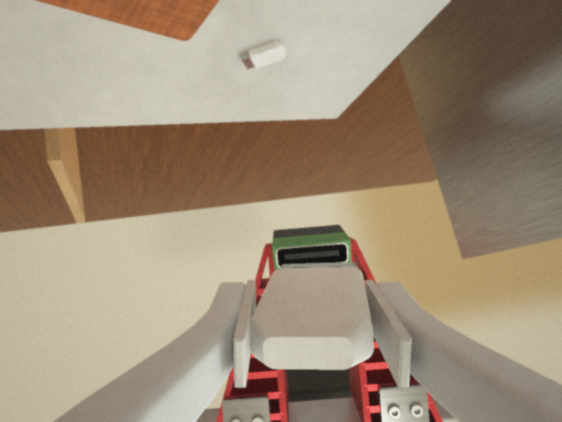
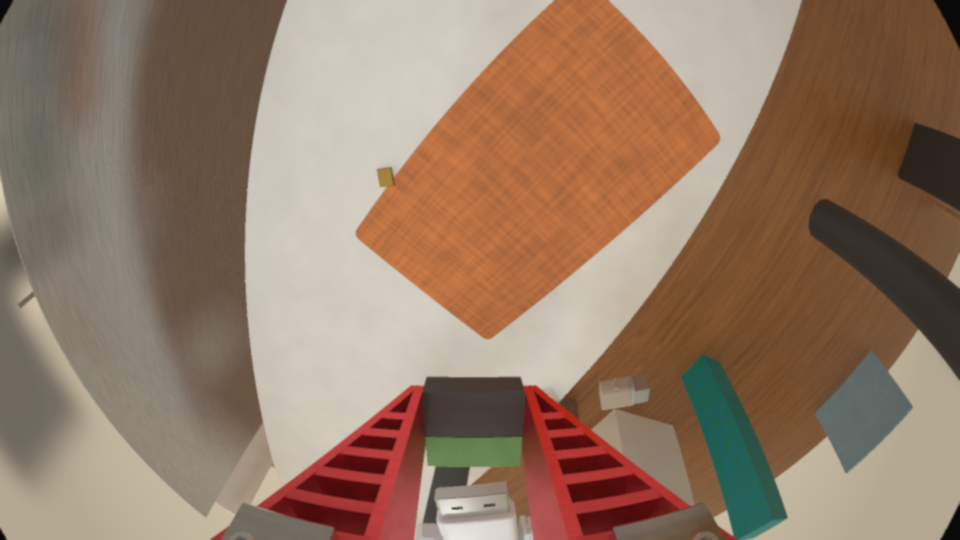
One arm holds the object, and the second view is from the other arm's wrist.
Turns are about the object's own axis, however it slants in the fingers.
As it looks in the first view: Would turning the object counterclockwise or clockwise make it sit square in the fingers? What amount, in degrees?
Clockwise, 4.3°
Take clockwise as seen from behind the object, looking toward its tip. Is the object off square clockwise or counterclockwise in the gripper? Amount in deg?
Counterclockwise, 4.3°
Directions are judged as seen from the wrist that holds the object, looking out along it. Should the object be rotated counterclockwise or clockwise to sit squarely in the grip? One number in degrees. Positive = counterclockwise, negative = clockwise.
-4.3
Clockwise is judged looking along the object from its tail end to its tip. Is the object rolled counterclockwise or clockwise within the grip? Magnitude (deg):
Counterclockwise, 4.3°
